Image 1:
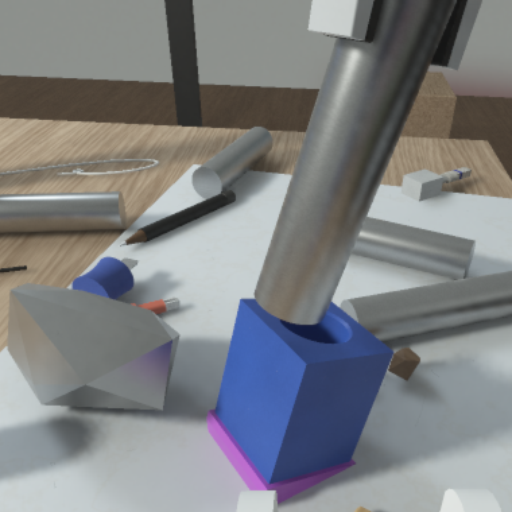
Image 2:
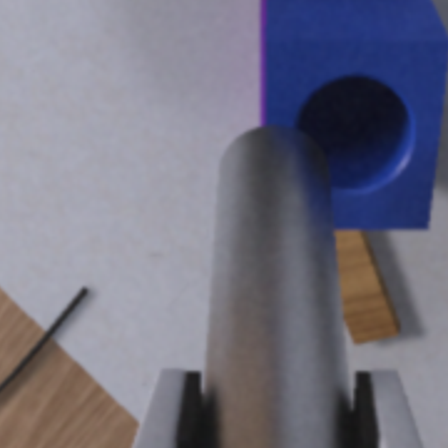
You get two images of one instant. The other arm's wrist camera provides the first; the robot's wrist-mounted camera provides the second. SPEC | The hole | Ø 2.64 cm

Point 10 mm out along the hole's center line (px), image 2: (356, 153)
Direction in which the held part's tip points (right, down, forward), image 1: [-0.32, 0.78, 0.55]
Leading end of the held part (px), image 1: (290, 303)
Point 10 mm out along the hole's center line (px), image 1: (322, 299)

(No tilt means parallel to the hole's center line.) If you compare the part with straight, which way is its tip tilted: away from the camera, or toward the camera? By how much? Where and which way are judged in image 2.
Toward the camera, 6 degrees

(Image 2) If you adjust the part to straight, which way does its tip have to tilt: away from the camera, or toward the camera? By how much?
Away from the camera, 6 degrees
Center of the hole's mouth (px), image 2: (353, 136)
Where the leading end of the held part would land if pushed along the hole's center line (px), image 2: (273, 156)

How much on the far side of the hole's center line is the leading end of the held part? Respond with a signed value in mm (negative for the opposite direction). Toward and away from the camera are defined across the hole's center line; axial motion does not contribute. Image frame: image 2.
2.9
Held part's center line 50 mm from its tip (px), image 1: (344, 155)

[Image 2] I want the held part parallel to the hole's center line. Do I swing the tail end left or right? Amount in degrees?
0 deg
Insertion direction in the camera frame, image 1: [-0.25, 0.83, 0.49]
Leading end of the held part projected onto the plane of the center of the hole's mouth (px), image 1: (281, 333)
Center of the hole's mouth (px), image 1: (315, 323)
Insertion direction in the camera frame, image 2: [0.03, -0.62, 0.78]
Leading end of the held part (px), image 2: (273, 177)

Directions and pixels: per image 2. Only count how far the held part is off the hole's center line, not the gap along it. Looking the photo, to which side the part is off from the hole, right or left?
Left

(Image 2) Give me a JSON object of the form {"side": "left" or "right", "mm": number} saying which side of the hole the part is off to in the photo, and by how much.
{"side": "left", "mm": 18.7}

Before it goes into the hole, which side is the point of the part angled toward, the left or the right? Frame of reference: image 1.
It's angled toward the left.

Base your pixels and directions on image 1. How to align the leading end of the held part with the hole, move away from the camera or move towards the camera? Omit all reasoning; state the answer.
Away

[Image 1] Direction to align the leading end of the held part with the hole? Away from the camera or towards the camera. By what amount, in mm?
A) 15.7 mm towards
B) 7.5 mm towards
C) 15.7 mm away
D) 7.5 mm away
C
